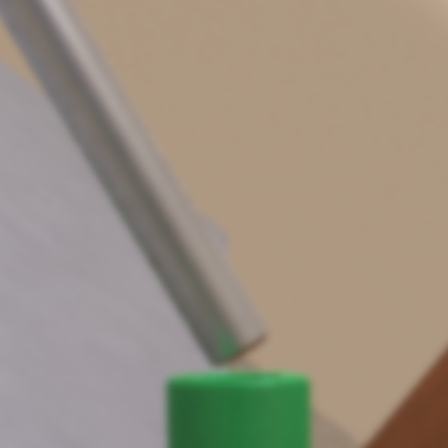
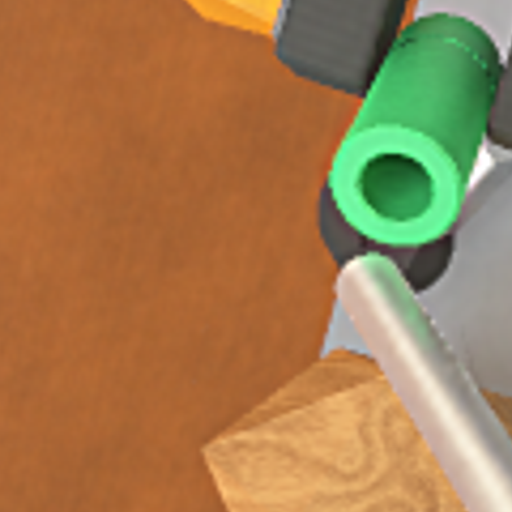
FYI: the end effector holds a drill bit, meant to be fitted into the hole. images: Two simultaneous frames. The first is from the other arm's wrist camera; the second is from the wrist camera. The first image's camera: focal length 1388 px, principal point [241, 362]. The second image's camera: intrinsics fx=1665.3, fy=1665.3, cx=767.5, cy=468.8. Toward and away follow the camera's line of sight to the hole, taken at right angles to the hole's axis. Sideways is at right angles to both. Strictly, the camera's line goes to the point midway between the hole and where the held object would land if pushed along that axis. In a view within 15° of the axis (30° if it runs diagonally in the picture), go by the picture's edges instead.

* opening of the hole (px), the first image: [237, 375]
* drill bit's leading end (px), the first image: [242, 353]
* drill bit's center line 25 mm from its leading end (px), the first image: [78, 81]
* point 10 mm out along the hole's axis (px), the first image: [235, 240]
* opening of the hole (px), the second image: [396, 189]
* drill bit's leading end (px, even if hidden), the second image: [365, 279]
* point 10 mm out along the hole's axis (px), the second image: [373, 244]
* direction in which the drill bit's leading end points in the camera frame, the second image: [-0.49, -0.60, 0.63]
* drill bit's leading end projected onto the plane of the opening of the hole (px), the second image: [368, 272]
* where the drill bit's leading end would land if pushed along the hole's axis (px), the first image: [242, 368]

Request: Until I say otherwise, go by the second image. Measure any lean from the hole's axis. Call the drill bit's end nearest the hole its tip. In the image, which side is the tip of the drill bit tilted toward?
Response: Left

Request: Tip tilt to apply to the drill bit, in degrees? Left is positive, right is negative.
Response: -29.6°

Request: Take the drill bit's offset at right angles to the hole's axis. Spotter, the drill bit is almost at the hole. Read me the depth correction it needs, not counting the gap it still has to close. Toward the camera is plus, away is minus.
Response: +8.3 mm
